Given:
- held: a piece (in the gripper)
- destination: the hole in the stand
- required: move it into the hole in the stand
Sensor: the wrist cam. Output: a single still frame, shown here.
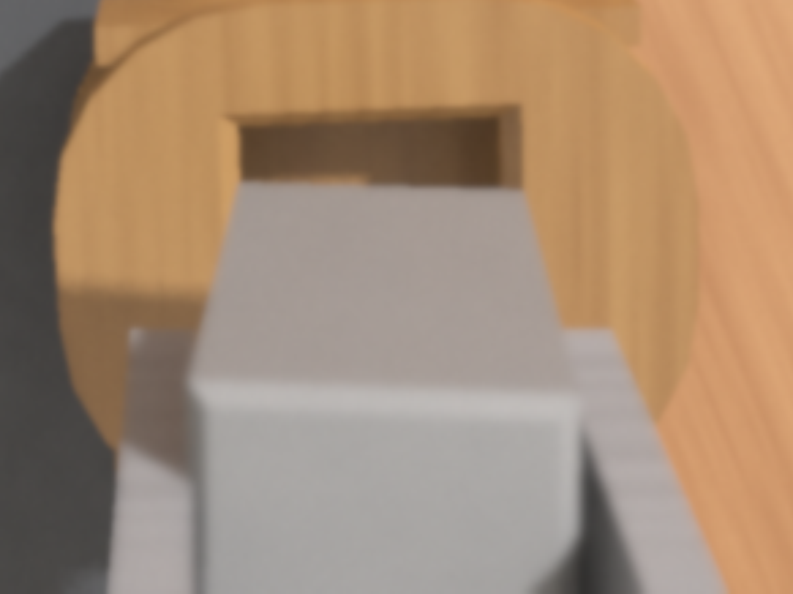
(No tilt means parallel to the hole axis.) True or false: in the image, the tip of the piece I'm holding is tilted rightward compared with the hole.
True
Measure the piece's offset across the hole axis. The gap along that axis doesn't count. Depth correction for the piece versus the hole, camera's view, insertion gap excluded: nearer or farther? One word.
farther
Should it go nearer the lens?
No
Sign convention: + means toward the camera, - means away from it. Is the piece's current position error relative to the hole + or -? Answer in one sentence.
The error is +.
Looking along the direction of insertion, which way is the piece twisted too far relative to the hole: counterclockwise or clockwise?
clockwise
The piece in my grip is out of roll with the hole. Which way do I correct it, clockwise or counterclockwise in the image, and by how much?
Counterclockwise, by 2°.
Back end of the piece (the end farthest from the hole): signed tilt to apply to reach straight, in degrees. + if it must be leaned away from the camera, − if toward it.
5°
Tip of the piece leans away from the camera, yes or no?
Yes
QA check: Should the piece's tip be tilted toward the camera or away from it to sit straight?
The tip should be tilted 5° toward the camera.
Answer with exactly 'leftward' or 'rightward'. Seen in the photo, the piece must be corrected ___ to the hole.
rightward
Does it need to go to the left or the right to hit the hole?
right
